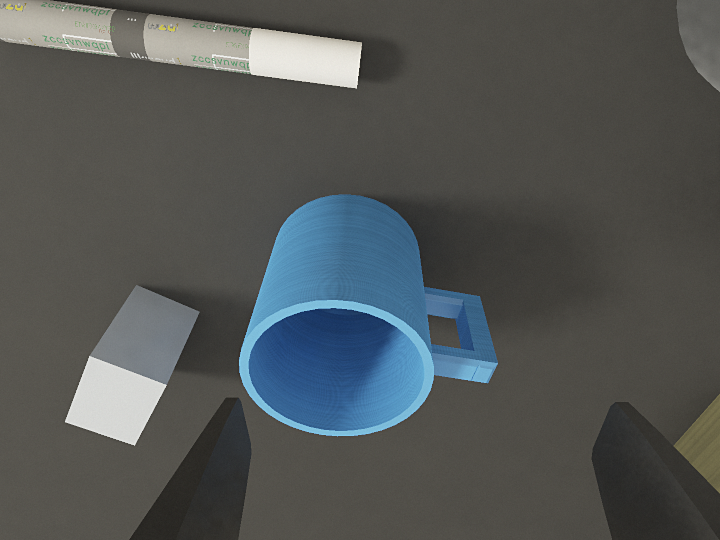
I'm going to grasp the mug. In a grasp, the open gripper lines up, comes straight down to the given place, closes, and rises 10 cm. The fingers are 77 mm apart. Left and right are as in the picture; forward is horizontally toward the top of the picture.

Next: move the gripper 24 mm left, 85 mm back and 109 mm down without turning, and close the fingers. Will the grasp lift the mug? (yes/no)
yes
